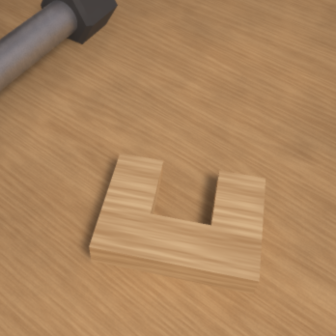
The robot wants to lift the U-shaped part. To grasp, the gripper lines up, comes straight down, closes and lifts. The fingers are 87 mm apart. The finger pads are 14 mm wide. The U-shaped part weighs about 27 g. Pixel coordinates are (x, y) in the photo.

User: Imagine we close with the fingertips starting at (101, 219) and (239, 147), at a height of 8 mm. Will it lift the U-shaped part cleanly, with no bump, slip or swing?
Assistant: No.
